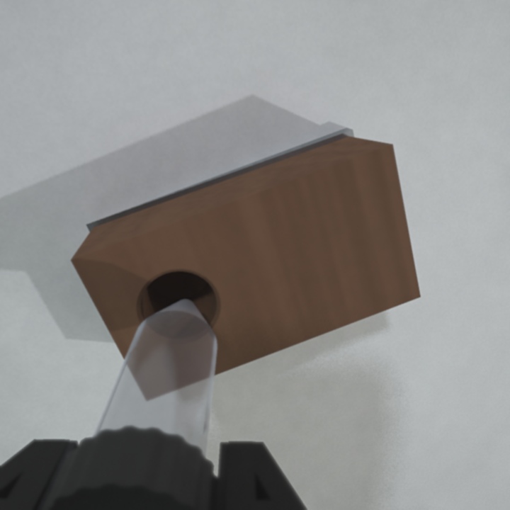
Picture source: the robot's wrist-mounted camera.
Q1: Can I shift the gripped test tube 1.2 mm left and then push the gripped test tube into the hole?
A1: Not yet. Tilt the gripped test tube's tail end 9° right and 5° toward the camera, pivoting on its leading end. Then make that move, and guide it straight in.
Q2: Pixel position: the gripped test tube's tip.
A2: (185, 306)
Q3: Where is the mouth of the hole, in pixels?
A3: (179, 307)
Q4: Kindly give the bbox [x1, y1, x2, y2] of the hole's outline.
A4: [140, 272, 217, 340]
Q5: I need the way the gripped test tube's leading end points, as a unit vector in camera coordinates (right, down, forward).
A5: [-0.02, -0.41, 0.91]
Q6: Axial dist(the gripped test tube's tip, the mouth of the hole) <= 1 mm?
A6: yes
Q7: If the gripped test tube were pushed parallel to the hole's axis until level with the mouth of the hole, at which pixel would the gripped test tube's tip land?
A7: (185, 305)
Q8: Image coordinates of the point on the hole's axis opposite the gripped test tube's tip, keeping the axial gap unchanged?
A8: (179, 308)
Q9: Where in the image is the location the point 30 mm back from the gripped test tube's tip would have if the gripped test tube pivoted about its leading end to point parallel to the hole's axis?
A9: (189, 420)
